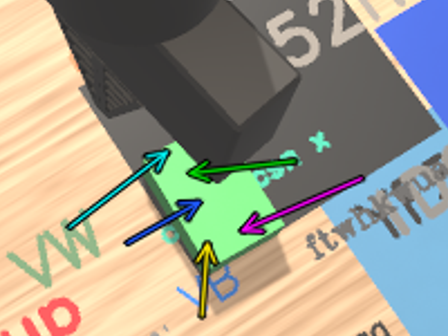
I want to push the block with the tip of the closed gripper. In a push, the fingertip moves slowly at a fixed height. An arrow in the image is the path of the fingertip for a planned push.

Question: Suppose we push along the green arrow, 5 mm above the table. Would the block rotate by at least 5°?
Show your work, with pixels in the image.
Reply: The push goes from (295, 161) to (190, 173).
In the image, it goes mostly left.
The center of mass is at (210, 197).
The push's line passes above the center of mass.
Pushing left, above the center of mass, turns it counterclockwise.
Answer: Yes.
